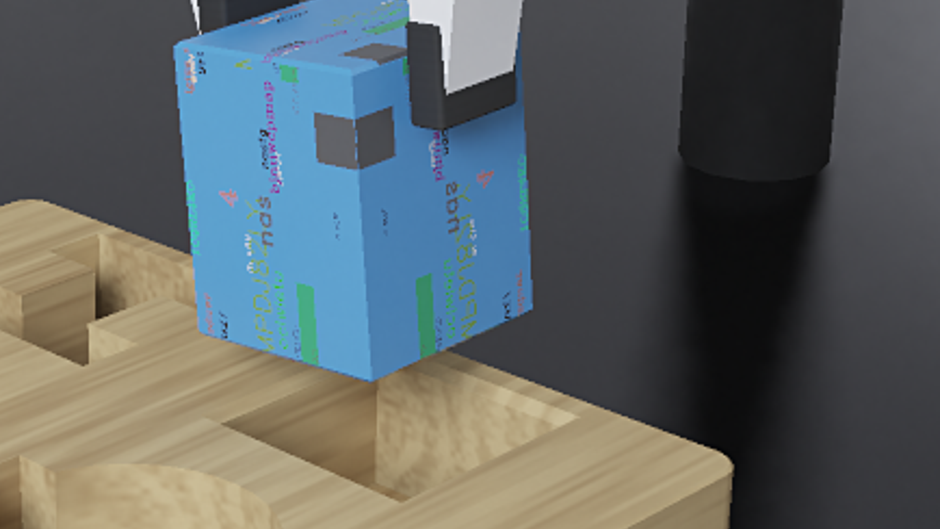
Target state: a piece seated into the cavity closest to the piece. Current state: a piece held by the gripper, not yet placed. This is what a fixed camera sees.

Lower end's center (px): [364, 324]
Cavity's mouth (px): [388, 415]
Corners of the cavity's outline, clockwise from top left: [216, 415], [378, 346], [563, 416], [400, 494]
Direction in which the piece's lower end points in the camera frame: [0.11, 0.94, 0.31]
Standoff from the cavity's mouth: 12.0 mm
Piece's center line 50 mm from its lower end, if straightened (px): [370, 47]
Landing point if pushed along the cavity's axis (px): [363, 387]
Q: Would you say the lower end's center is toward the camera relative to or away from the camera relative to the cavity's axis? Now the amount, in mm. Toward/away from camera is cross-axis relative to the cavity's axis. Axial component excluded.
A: Away, 11.3 mm
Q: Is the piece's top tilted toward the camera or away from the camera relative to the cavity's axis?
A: Away
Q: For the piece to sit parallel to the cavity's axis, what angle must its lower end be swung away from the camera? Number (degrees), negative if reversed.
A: 3
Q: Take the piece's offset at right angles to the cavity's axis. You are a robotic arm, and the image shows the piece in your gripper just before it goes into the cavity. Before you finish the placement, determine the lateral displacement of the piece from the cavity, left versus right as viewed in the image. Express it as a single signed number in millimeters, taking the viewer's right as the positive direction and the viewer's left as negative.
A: -4.4 mm
